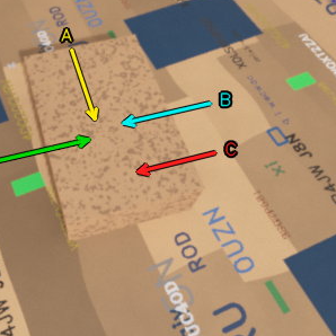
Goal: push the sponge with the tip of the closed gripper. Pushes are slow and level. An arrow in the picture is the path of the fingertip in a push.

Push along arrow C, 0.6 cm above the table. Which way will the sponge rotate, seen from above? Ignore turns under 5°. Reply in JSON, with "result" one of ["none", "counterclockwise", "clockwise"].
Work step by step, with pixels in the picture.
The push goes from (214, 153) to (138, 171).
In the picture, it goes mostly left.
The center of mass is at (104, 130). Projected to the push's height, it's at (103, 138).
The push's line passes below the center of mass.
Pushing left, below the center of mass, turns it clockwise.
Answer: {"result": "clockwise"}
